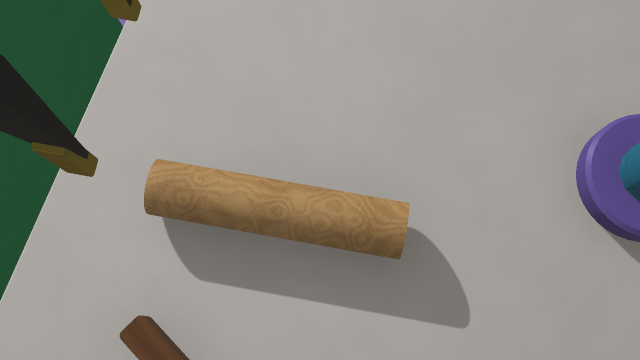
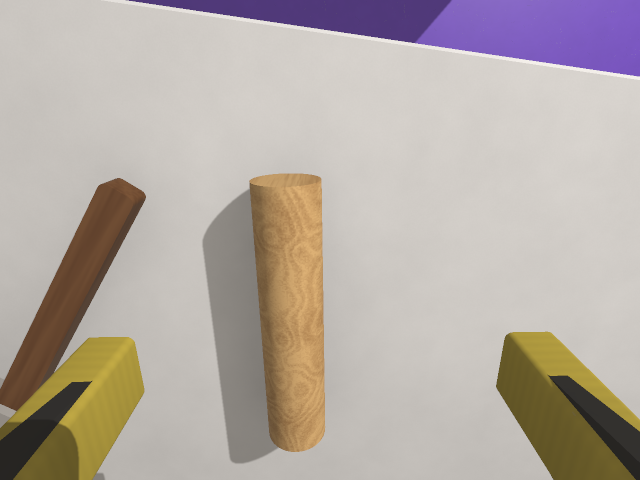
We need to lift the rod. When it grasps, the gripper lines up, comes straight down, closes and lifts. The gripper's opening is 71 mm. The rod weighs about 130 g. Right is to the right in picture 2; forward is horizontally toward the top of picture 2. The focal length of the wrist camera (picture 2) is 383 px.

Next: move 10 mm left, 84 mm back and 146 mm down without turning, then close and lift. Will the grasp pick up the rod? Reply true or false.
true
